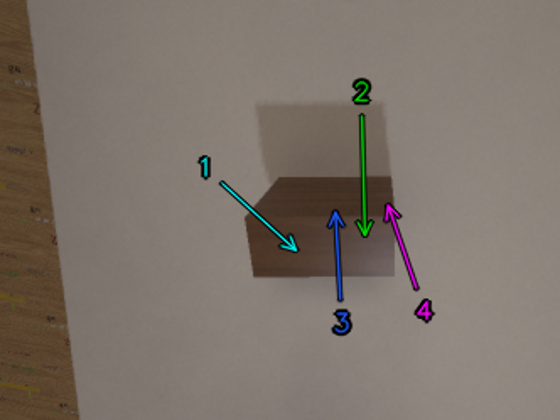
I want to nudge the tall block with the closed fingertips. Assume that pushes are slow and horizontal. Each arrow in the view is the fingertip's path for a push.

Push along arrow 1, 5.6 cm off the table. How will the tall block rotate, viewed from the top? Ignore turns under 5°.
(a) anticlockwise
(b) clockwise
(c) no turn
a
